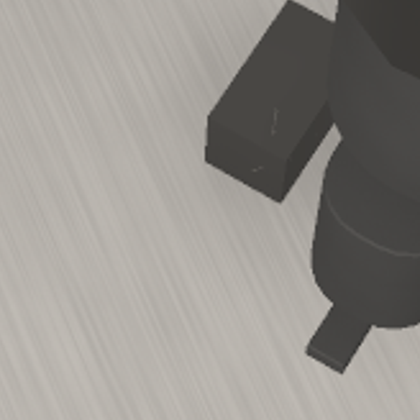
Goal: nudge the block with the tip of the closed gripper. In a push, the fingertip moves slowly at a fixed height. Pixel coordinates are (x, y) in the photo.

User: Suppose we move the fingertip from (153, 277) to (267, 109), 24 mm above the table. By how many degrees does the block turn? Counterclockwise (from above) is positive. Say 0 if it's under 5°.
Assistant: 0
